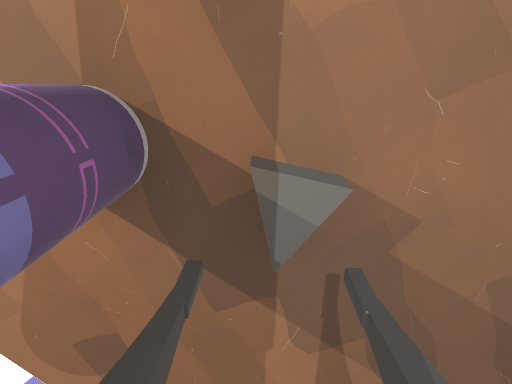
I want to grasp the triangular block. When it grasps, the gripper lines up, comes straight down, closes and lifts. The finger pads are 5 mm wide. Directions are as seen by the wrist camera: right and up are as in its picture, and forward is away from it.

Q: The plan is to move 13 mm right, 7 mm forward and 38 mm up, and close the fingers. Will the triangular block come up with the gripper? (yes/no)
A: yes

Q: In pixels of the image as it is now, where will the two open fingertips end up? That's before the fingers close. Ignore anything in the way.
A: (233, 180) and (367, 185)

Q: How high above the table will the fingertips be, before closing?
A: 9 mm
